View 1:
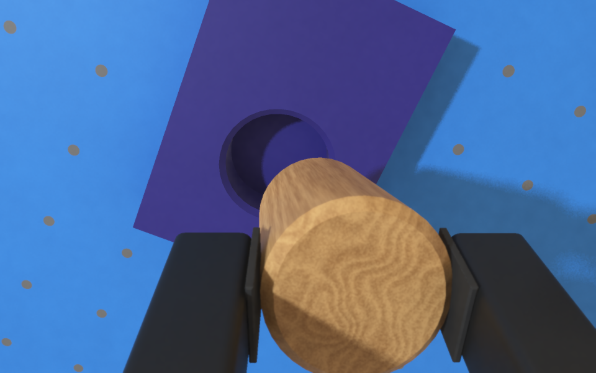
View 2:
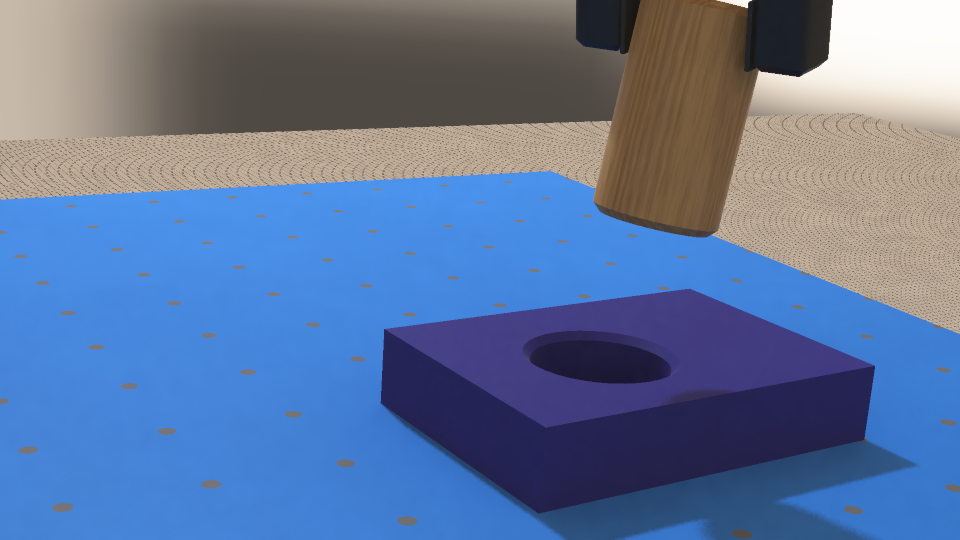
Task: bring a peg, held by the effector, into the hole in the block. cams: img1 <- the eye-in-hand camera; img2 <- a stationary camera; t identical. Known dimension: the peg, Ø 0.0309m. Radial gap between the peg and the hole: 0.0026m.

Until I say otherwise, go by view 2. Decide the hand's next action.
Tilt the peg's back end 8° left and 7° toward the camera, pivoting on its tip. Move the peg 9.7 mm left and 6.4 mm away from the camera. Then guide it straight in.
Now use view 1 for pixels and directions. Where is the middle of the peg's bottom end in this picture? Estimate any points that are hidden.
(316, 214)
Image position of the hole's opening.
(277, 167)
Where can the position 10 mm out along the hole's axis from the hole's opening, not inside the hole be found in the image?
(276, 176)
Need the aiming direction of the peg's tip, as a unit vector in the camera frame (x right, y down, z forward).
[-0.09, -0.18, 0.98]
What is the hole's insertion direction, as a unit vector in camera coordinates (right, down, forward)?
[-0.01, -0.34, 0.94]
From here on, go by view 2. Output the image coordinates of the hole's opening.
(601, 355)
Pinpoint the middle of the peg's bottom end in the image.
(653, 223)
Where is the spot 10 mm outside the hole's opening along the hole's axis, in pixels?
(604, 318)
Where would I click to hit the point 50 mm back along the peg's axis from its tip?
(704, 17)
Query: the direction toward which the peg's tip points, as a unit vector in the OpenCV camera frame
[-0.22, 0.96, 0.17]
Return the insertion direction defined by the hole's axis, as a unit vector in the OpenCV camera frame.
[-0.07, 0.96, 0.27]
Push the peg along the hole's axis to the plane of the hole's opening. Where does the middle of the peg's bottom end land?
(638, 368)
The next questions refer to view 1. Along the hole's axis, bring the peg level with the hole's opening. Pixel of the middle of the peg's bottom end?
(311, 170)
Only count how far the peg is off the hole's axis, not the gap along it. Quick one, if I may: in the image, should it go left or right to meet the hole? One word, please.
left
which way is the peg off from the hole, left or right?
right
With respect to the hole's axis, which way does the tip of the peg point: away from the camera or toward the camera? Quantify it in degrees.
Away, 10°
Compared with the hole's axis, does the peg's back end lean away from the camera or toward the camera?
Toward
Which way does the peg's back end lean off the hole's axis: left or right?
Right
